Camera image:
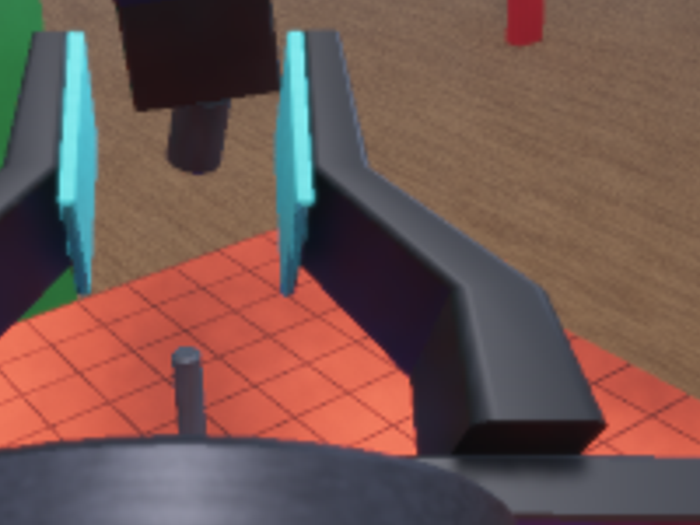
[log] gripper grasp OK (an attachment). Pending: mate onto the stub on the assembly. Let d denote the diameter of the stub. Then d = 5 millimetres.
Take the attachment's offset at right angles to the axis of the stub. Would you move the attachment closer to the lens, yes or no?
Yes
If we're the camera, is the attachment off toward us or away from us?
away from us
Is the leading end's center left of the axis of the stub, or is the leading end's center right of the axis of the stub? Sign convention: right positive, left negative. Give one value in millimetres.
3.7
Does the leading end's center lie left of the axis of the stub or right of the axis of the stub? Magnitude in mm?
right, 3.7 mm
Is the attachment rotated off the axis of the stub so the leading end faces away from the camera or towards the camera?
away
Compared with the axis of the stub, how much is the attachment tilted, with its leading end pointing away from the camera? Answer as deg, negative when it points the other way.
9
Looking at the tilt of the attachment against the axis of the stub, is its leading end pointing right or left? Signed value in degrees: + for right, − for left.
-11
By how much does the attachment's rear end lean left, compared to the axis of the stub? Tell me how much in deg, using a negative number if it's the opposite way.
-11
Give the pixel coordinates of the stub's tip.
[185, 351]
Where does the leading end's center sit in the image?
[193, 160]
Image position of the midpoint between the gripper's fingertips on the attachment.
[207, 82]
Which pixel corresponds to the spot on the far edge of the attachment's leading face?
[192, 145]
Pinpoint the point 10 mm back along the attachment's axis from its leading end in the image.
[201, 108]
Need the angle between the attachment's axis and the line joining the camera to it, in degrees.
58°
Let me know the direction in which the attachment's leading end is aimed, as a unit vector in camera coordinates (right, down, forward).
[-0.12, 0.84, 0.54]
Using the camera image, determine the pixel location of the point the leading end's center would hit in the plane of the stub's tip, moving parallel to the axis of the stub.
[204, 312]
